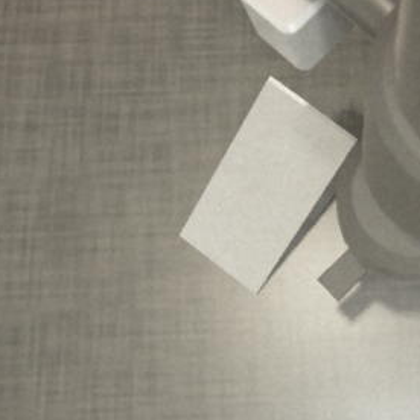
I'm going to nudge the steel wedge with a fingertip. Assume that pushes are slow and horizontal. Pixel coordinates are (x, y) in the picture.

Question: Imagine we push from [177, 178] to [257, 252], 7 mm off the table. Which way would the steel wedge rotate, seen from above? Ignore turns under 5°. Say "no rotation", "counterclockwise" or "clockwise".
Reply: counterclockwise
